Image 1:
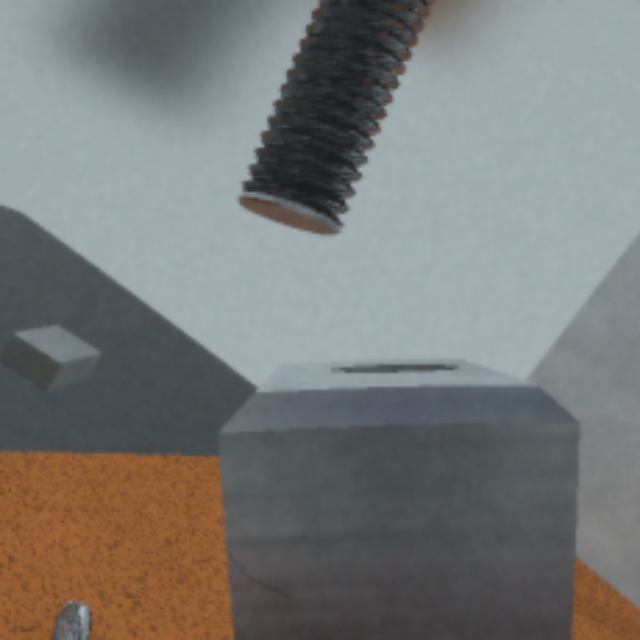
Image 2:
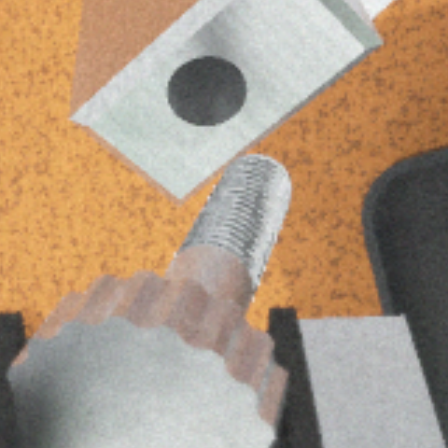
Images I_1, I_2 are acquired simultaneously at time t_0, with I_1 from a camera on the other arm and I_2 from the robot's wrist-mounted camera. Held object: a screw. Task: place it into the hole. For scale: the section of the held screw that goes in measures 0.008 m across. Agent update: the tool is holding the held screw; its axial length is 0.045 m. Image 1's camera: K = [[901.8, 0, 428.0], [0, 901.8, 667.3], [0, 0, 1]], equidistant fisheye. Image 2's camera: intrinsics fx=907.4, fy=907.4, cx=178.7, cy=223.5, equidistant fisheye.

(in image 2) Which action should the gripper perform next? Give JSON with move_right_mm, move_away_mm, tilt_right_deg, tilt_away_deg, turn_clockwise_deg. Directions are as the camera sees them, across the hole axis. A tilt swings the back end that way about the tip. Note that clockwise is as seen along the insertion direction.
{"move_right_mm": -3.8, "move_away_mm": -6.3, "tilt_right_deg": 15, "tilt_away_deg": 15, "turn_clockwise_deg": 0}
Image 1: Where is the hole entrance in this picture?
[395, 368]
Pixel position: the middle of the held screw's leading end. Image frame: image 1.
[287, 218]
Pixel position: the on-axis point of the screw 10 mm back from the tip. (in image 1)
[336, 94]
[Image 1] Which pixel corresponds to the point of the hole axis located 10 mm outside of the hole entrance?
[393, 230]
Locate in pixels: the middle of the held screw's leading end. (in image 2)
[257, 186]
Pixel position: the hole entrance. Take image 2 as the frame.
[207, 92]
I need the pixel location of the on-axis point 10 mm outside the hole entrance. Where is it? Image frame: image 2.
[213, 138]
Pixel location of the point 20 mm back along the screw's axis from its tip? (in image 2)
[217, 270]
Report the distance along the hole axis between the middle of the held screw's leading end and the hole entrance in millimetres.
11.1 mm
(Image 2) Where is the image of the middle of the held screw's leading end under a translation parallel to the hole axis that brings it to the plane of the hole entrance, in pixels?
[246, 132]
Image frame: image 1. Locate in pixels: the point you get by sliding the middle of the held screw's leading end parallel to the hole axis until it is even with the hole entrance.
[292, 371]
